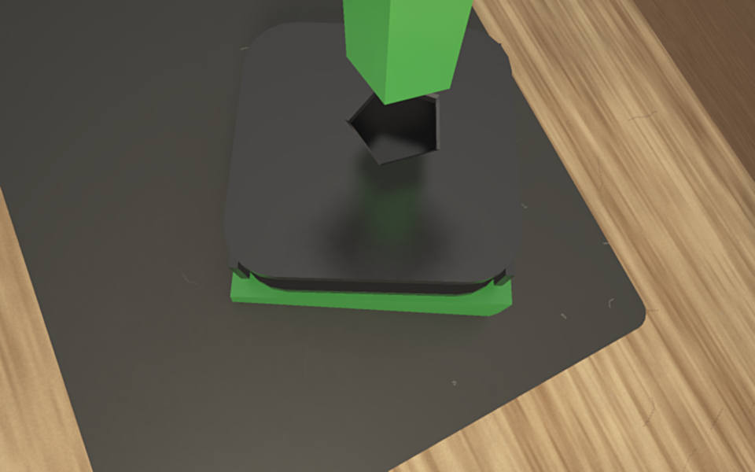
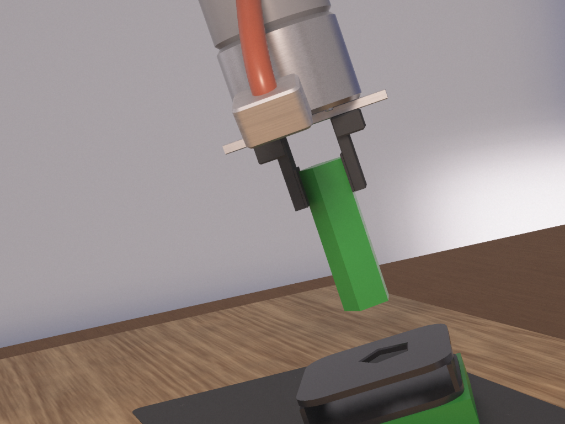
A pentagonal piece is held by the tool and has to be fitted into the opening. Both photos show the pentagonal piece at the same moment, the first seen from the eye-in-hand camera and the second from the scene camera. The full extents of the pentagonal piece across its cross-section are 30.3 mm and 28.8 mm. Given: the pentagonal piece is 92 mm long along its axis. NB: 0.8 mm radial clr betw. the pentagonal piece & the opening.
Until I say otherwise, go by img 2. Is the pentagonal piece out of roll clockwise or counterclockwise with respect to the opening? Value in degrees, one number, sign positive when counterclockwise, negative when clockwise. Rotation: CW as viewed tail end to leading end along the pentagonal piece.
0.0
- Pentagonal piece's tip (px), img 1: (403, 58)
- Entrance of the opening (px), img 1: (397, 120)
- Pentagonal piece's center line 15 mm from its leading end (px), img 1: (407, 19)
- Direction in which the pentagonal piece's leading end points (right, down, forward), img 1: [-0.02, 0.30, 0.95]
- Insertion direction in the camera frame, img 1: [-0.01, 0.30, 0.95]
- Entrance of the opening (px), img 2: (385, 353)
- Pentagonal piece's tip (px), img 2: (368, 303)
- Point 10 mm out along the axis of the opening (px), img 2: (380, 338)
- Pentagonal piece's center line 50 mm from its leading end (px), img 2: (343, 227)
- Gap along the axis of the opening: 3.30 cm
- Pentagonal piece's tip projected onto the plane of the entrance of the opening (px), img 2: (385, 353)
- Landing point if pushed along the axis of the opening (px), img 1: (397, 119)
